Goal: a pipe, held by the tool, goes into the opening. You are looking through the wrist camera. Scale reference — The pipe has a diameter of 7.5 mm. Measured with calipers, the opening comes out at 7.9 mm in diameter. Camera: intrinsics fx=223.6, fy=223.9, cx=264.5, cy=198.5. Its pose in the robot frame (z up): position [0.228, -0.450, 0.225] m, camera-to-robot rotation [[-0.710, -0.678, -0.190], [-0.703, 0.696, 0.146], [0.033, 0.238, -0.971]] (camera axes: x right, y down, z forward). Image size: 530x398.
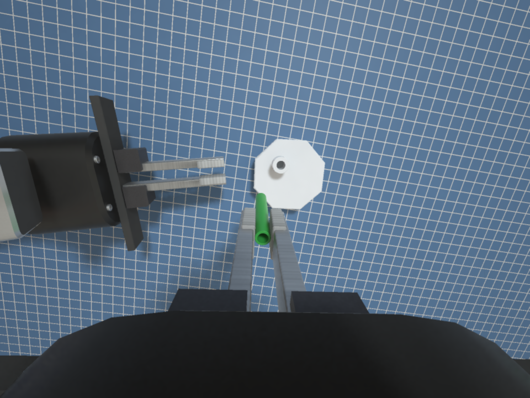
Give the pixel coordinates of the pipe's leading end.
[260, 197]
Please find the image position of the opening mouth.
[280, 165]
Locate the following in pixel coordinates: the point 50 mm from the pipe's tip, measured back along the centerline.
[262, 230]
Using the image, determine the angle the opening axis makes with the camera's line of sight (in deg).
8°
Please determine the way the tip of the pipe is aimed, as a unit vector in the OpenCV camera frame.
[-0.03, -0.32, 0.95]
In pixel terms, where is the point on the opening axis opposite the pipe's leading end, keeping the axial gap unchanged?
[287, 171]
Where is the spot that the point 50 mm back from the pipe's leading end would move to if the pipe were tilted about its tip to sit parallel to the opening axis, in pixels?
[262, 222]
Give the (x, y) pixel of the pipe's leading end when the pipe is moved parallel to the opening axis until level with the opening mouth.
[260, 186]
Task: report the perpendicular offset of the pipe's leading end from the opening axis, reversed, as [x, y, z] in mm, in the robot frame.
[0.0, -26.0, 0.0]
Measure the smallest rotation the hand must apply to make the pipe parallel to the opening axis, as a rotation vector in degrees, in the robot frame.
[4, 4, 0]
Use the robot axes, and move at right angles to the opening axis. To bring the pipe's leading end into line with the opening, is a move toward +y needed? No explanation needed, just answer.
no
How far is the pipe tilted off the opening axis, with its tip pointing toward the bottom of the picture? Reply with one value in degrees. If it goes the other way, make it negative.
-5
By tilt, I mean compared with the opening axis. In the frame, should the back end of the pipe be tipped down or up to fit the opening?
up
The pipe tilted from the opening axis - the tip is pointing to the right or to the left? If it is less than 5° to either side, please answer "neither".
neither
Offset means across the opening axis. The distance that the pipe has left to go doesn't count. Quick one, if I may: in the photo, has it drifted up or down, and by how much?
Down, 18.5 mm
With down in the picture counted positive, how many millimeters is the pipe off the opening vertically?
18.5 mm
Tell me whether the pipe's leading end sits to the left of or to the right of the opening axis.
left
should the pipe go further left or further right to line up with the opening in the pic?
further right
